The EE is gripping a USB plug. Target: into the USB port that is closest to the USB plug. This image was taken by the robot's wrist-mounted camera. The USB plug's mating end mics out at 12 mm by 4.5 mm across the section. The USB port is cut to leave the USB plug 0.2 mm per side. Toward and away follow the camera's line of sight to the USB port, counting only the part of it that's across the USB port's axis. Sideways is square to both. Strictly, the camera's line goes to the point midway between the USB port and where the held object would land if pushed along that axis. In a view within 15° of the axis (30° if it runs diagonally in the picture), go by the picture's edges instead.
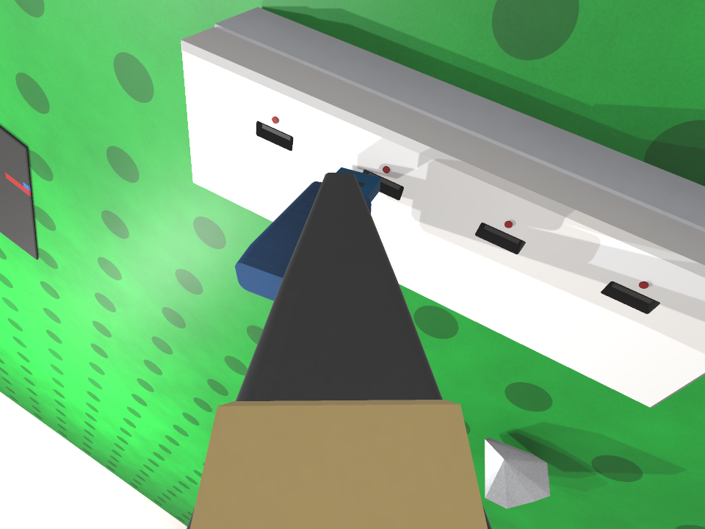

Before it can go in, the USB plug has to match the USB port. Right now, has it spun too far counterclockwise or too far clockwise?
counterclockwise
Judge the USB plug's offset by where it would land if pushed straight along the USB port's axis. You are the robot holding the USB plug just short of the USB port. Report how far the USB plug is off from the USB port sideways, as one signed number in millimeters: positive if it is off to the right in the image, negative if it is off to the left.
-6 mm
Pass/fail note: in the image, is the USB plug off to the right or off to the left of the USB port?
Off to the left
